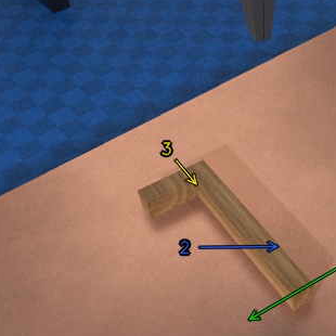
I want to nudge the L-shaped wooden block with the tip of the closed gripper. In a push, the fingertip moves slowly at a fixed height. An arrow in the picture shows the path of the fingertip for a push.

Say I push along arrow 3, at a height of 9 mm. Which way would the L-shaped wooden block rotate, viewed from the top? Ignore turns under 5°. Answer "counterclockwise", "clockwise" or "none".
none
